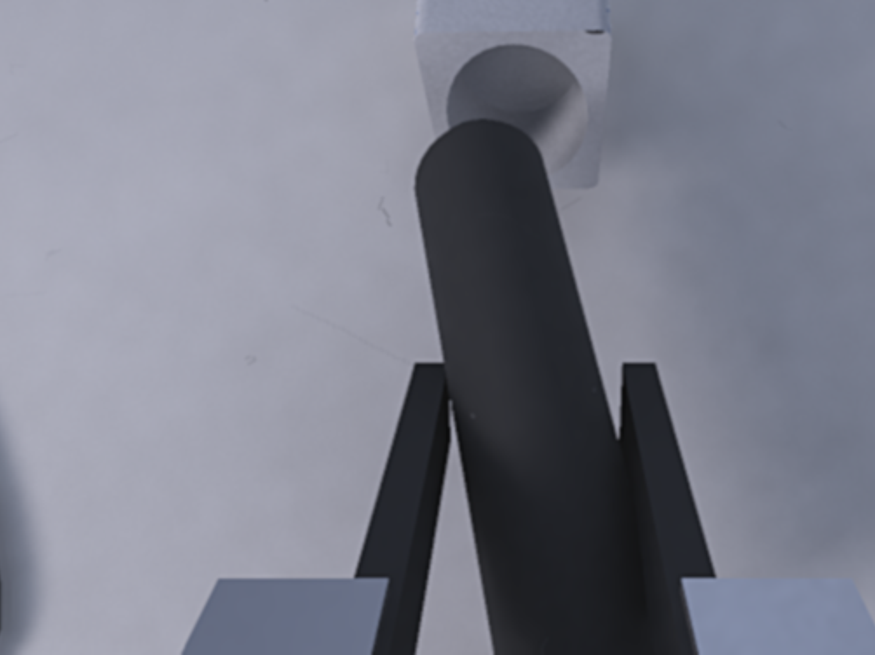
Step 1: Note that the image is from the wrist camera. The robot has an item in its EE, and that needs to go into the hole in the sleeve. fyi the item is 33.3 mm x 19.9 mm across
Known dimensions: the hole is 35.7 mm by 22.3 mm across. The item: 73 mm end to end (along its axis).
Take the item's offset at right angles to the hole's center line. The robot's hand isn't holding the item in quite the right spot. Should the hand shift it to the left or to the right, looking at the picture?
It should shift it to the right.
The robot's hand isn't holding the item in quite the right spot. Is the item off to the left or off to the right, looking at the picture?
It's off to the left.
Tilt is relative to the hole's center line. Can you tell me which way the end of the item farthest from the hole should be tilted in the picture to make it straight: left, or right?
Left
